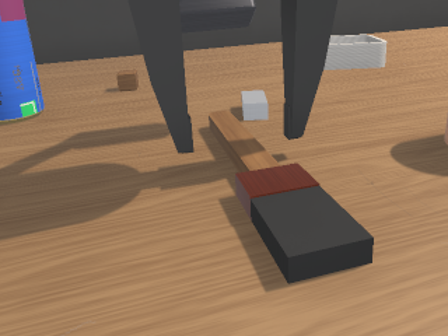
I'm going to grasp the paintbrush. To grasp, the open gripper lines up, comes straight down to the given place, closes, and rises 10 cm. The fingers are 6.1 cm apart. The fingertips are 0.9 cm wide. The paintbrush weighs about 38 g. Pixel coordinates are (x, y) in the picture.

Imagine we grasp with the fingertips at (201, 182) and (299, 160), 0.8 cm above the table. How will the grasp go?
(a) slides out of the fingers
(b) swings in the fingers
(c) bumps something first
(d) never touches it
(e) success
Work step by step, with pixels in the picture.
Way in: clear.
The fingers overlap it by 0.4 cm from their tips.
Width at the pads: 1.7 cm
Once gripped, the pads press on it head-on.
Weight: about 38 g
Center of mass: (262, 173), 0.3 cm horizontally from the middle of where it's gripped
The pads can hold that.
Answer: e
